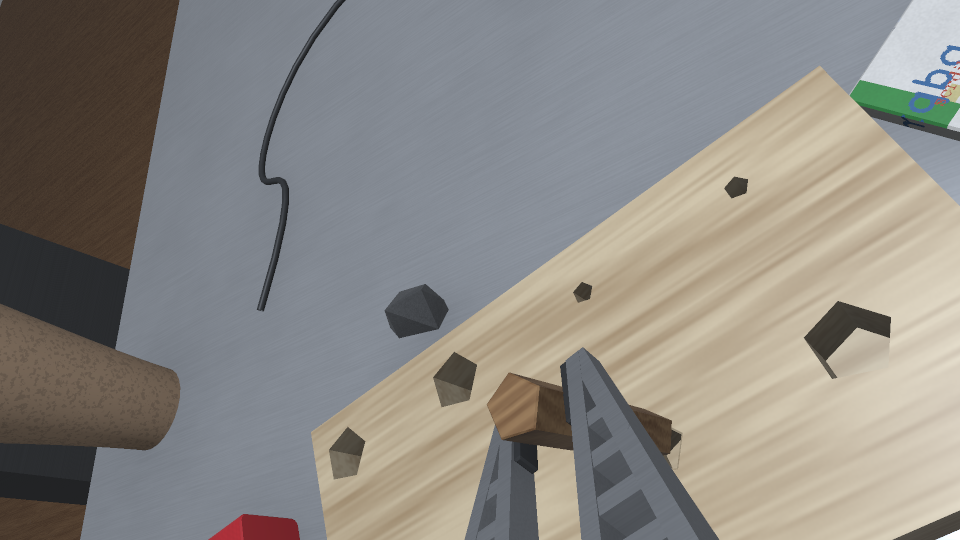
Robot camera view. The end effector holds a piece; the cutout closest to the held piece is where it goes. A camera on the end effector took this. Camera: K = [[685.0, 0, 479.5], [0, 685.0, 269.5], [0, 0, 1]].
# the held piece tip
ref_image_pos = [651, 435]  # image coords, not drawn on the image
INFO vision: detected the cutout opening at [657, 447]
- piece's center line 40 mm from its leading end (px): [544, 412]
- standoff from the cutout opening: 7 mm
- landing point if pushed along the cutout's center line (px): [664, 440]
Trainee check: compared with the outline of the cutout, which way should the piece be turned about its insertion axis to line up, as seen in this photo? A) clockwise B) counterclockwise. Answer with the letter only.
A
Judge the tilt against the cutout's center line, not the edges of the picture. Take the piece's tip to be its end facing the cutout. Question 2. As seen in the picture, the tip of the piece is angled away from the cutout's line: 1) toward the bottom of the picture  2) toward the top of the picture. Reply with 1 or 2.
2
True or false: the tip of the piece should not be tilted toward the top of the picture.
True
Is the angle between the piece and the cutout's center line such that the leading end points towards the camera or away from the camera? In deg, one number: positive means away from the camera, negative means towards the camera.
-1
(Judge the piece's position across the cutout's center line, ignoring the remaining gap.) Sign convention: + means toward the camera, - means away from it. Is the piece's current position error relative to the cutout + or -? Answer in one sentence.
The error is +.
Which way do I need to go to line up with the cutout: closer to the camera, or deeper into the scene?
Deeper into the scene.
